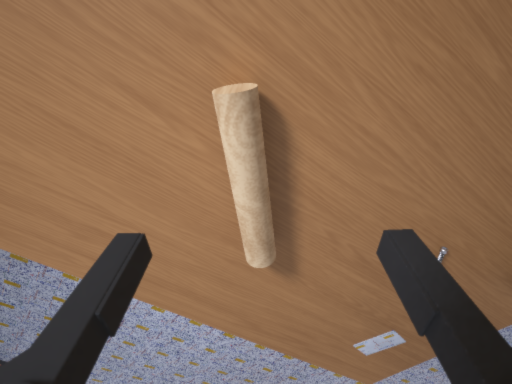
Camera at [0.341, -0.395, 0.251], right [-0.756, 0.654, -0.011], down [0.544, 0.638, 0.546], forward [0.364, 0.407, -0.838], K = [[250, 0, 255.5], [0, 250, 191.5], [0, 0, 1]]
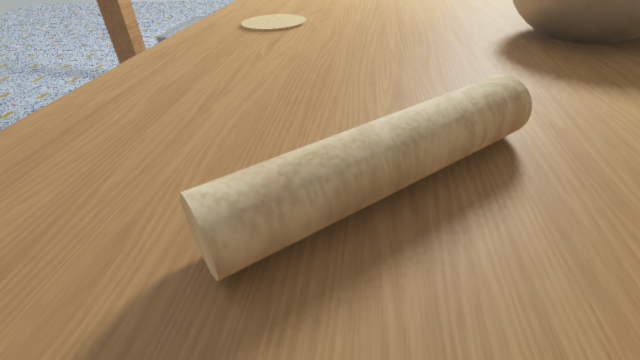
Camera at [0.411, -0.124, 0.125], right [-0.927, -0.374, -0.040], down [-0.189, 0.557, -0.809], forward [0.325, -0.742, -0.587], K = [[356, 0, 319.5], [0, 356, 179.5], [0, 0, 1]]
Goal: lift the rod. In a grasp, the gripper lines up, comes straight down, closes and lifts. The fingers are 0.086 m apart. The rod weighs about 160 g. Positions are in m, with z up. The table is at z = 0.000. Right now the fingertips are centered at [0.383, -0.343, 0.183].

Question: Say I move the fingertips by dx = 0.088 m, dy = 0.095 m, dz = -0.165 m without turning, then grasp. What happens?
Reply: It's held firmly, and lifts cleanly.

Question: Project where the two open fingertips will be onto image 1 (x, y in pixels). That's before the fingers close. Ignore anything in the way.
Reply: [220, 223] and [291, 222]
